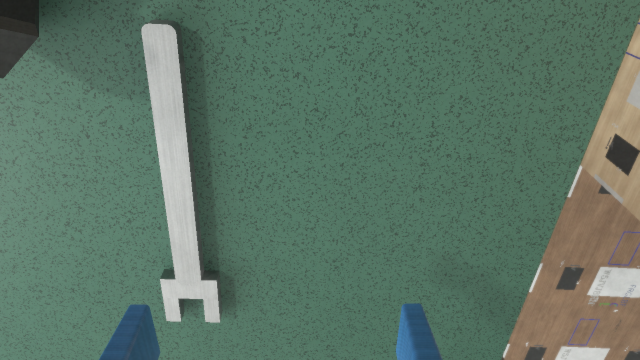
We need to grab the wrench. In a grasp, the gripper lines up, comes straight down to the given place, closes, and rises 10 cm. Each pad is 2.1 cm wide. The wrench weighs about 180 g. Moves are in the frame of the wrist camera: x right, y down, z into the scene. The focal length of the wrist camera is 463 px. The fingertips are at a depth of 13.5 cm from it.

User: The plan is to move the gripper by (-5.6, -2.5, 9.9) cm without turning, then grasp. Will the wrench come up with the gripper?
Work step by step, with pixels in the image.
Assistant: Open fingertips: (113, 217) and (254, 217)
Their height above the table: 1.1 cm
Way in: clear.
Between the pads: nothing. They close 0.3 cm short of it.
Answer: No
